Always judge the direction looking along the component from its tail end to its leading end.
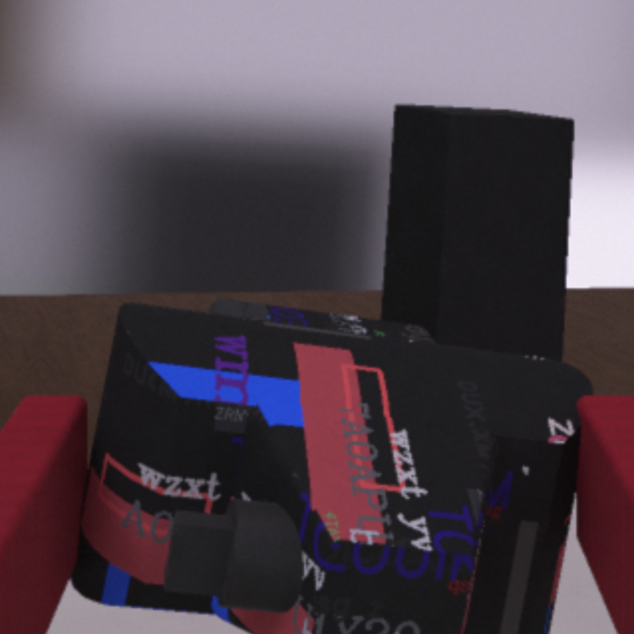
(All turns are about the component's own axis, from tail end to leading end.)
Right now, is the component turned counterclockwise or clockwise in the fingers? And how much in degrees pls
clockwise, 11°
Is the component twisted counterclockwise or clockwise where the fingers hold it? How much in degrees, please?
clockwise, 11°
